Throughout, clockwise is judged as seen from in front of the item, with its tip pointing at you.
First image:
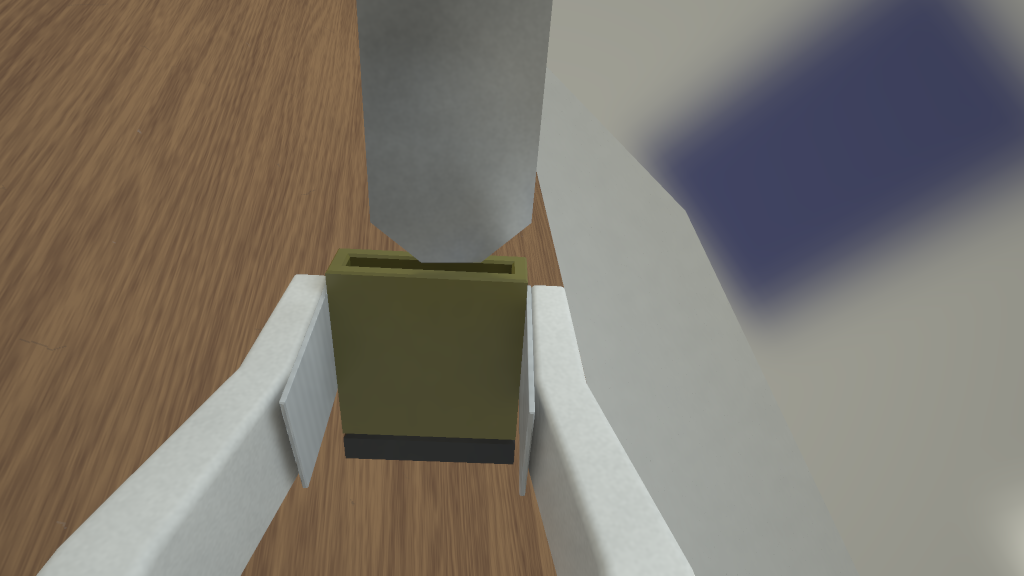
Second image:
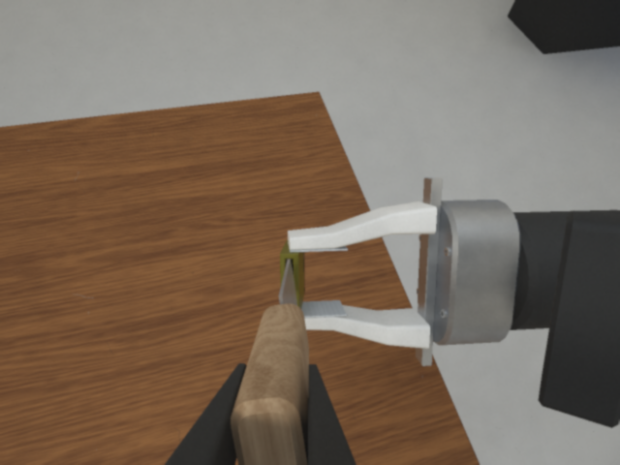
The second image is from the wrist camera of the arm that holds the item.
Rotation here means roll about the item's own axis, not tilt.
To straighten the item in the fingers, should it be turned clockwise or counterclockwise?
Counterclockwise

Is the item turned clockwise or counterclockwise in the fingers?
Clockwise

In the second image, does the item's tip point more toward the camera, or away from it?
Away
